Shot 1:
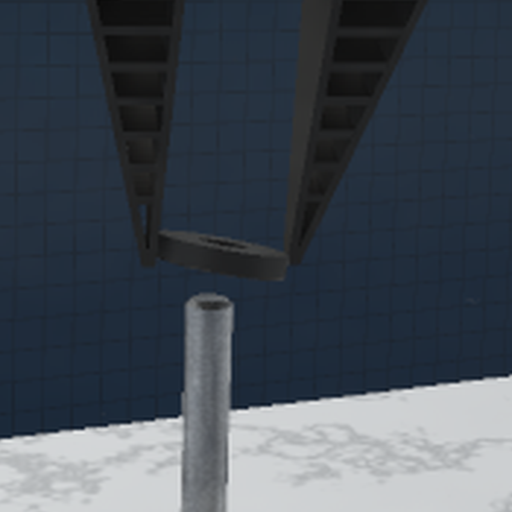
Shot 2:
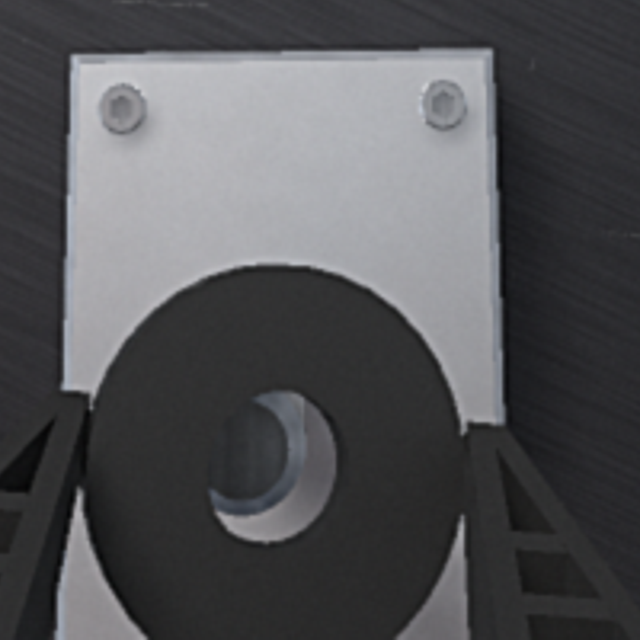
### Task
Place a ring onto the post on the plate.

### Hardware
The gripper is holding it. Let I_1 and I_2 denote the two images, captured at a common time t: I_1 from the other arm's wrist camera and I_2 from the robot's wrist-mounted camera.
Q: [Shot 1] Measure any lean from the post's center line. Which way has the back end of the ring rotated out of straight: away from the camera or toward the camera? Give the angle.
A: Away from the camera, 6°
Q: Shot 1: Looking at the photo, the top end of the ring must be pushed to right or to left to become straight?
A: left
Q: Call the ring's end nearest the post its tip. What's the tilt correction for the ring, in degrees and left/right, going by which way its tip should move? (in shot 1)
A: 9° right
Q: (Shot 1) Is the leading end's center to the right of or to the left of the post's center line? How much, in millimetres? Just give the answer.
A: Right, 2 mm
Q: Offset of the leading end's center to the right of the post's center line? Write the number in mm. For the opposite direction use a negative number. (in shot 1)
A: 2
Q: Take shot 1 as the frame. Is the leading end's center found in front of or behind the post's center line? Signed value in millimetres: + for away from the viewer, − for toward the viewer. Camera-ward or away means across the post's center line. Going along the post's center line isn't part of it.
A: 1
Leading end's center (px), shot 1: (219, 267)
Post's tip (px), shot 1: (209, 298)
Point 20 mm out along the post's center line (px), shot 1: (212, 198)
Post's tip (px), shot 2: (242, 450)
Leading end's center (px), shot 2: (267, 463)
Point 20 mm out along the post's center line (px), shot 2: (236, 504)
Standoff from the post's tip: 6 mm
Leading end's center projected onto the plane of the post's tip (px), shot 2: (268, 448)
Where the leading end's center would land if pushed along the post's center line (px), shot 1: (218, 297)
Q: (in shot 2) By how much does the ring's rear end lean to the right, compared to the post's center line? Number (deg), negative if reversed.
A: 10
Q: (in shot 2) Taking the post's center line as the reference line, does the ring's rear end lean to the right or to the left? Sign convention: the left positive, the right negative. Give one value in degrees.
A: -10
